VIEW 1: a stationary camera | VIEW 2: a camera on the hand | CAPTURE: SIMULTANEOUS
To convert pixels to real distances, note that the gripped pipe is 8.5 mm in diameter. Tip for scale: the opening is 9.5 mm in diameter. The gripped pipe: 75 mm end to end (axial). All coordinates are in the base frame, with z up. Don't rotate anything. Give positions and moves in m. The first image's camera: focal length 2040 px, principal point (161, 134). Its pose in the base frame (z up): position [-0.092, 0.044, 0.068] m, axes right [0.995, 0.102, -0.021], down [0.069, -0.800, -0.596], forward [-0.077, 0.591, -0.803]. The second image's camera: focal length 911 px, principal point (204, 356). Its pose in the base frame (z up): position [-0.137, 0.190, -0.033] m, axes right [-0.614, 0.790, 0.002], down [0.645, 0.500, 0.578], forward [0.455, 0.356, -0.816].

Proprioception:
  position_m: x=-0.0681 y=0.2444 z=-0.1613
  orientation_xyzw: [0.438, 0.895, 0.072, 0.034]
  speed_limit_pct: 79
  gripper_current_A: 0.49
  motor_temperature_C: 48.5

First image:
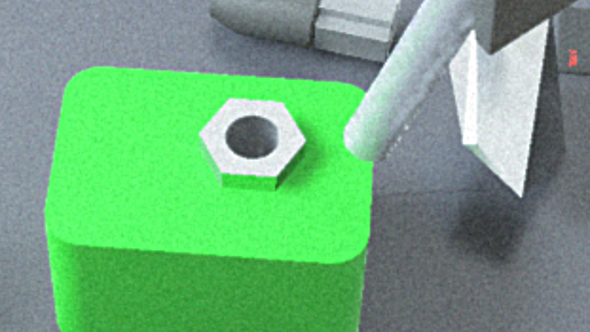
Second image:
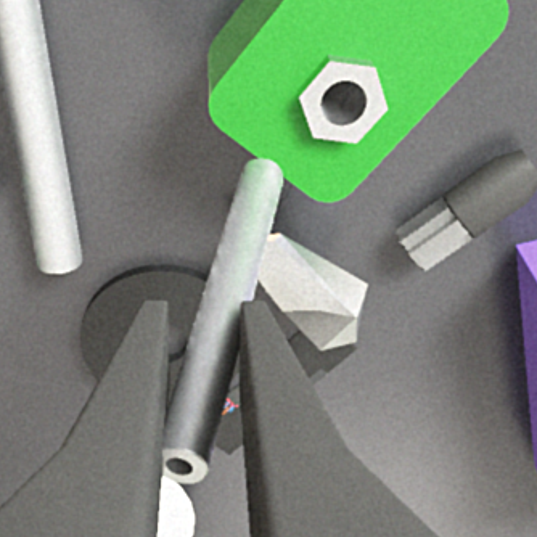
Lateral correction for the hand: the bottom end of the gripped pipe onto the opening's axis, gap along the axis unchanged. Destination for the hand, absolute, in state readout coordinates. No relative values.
x=-0.0877 y=0.2502 z=-0.1613
